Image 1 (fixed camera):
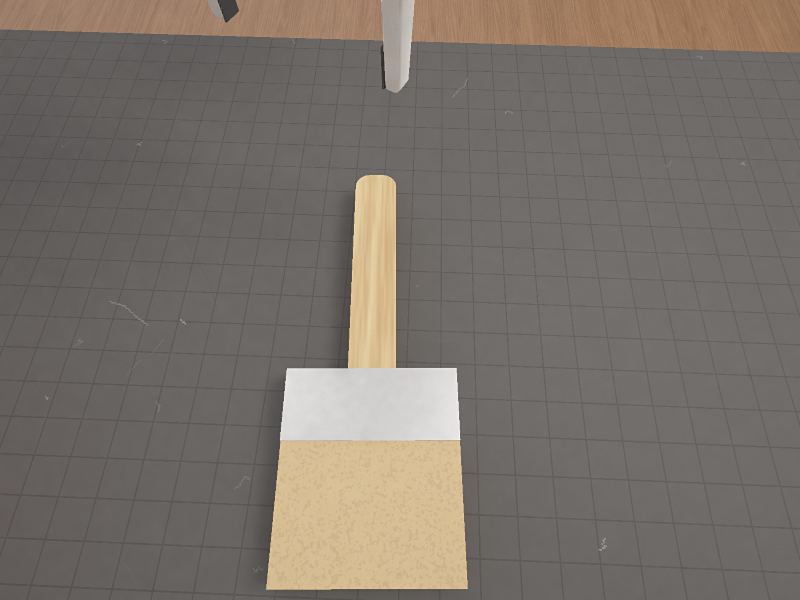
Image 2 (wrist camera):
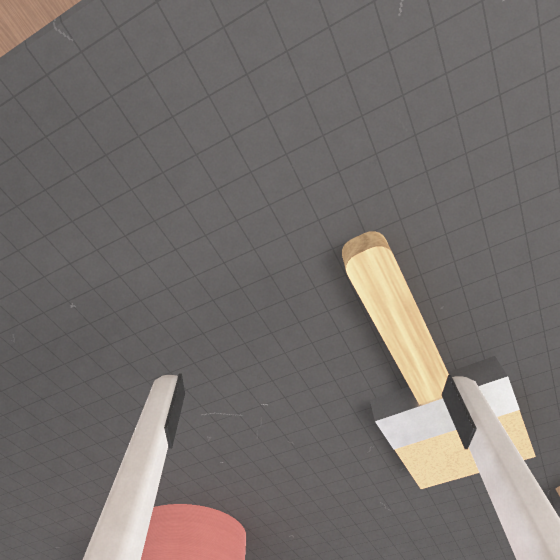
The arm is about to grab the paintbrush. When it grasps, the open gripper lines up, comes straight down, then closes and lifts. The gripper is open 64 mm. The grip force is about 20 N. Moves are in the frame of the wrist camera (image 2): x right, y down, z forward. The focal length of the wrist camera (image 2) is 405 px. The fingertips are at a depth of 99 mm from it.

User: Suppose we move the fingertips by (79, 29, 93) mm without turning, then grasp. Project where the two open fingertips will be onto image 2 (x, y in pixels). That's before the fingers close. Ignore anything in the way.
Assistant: (396, 394) and (529, 395)

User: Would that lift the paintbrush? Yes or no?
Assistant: Yes

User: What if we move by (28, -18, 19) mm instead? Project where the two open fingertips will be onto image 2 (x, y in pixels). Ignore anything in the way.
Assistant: (295, 303) and (514, 305)

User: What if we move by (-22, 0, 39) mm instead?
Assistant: (147, 354) and (334, 355)

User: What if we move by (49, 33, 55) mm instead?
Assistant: (348, 434) and (515, 434)
